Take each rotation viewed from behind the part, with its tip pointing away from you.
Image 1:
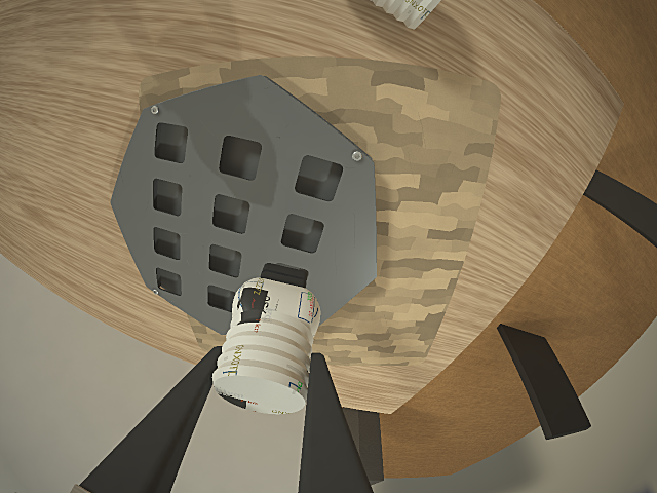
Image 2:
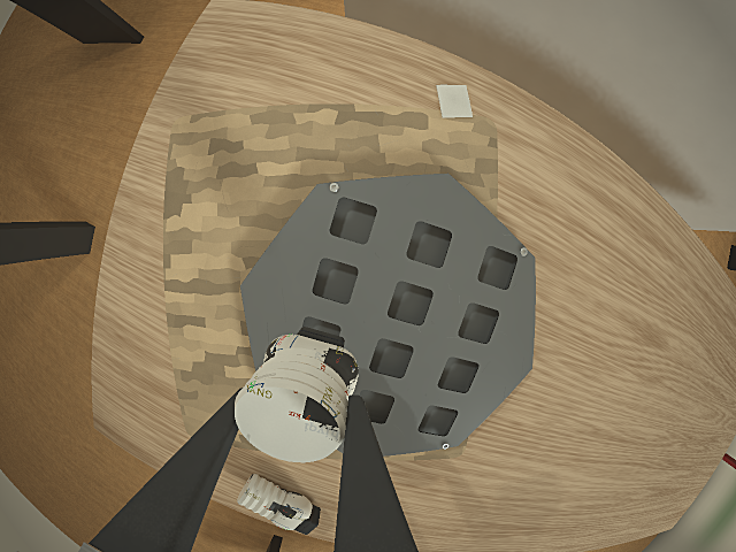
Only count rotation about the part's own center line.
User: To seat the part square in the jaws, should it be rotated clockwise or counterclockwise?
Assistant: Counterclockwise

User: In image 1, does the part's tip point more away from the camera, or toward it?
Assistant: Away

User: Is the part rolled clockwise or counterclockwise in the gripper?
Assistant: Clockwise
